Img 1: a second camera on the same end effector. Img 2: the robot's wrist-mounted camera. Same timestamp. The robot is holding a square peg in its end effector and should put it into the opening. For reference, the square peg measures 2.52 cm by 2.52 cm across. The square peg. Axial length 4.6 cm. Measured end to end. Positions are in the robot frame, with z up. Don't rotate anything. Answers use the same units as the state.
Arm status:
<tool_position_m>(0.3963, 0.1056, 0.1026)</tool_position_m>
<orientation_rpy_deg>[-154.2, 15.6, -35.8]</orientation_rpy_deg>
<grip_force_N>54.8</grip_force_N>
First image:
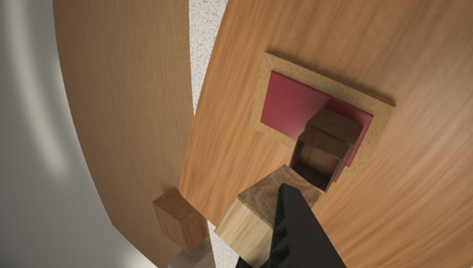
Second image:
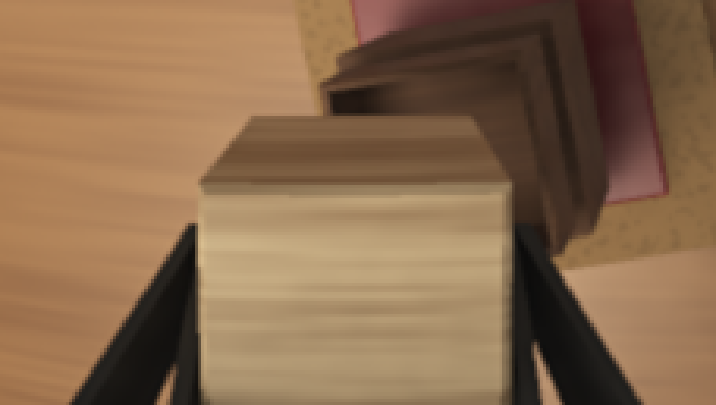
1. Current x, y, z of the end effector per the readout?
(0.3963, 0.1056, 0.1026)
